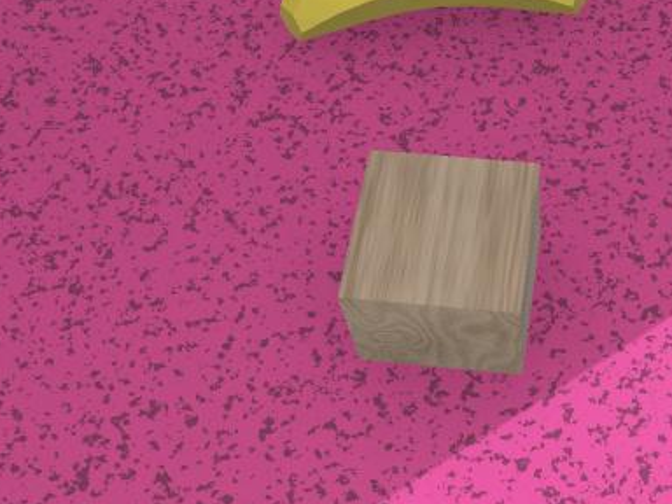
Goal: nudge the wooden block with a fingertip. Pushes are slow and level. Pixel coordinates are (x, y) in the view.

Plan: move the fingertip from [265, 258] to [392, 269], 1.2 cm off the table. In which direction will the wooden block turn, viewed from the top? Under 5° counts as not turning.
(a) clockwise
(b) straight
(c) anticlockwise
b
